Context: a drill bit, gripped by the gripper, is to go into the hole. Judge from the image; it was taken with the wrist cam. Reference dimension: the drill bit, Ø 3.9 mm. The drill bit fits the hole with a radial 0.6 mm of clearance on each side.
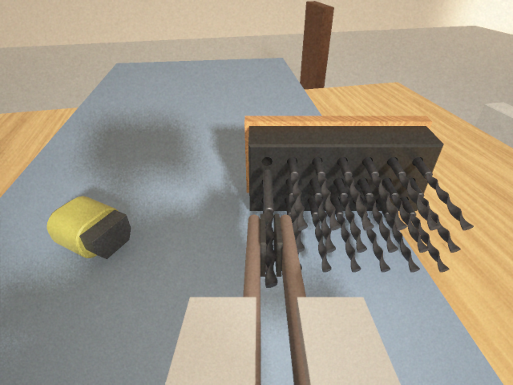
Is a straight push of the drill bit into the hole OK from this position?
Yes. It's lined up and straight, so slide it straight in.

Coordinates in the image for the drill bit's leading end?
(267, 172)

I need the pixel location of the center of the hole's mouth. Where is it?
(267, 161)

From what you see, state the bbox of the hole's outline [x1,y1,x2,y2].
[261, 157, 272, 165]

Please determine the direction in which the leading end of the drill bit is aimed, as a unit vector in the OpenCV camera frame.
[0.00, -0.60, 0.80]

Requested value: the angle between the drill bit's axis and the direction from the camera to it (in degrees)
34.3 degrees

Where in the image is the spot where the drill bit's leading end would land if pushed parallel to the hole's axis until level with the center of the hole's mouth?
(267, 161)

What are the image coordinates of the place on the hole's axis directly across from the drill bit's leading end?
(267, 172)
